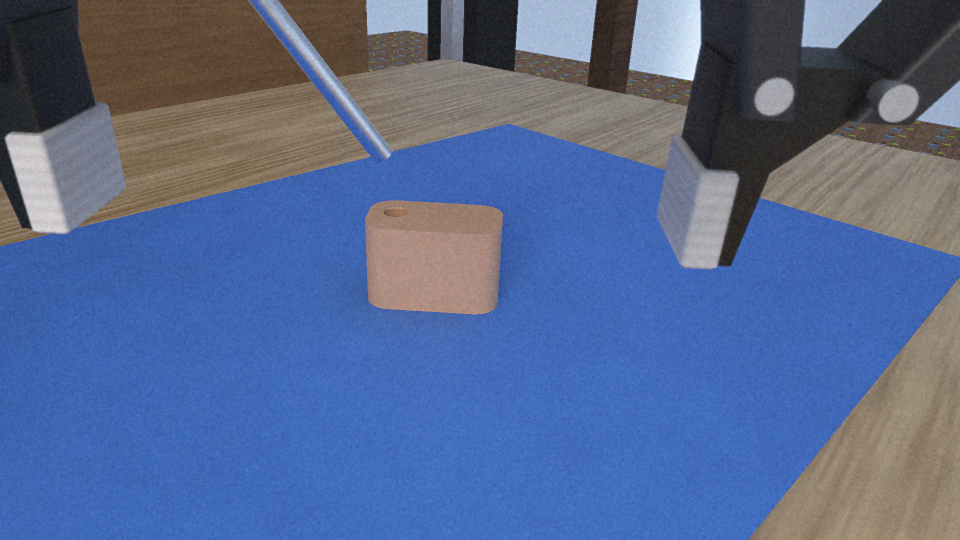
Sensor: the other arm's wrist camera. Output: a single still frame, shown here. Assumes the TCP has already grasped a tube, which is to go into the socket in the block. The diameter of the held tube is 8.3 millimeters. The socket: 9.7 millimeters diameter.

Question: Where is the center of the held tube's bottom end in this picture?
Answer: [383, 156]
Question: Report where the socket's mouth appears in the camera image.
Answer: [395, 212]
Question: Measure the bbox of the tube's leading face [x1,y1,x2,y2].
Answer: [375, 149, 392, 163]
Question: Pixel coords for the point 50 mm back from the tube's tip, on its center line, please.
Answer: [302, 51]
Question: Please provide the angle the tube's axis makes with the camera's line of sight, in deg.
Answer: 67 degrees
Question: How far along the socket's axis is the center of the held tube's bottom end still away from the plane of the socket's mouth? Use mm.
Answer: 24 mm
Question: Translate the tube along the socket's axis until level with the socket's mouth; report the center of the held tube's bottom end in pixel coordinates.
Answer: [385, 211]
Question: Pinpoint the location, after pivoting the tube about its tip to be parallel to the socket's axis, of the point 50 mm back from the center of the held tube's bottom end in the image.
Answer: [380, 24]
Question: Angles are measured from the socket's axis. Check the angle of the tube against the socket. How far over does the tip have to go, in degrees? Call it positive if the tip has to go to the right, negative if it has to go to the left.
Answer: -34°
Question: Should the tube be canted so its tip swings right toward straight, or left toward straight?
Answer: Left
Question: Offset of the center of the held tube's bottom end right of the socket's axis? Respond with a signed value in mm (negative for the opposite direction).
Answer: -4
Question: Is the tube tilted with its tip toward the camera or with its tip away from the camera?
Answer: It's tilted 10° with its tip away from the camera.
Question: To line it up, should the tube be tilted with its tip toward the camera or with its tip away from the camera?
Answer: Tilt it 10° with its tip toward the camera.
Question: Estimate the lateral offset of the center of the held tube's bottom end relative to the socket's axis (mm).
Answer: 4 mm
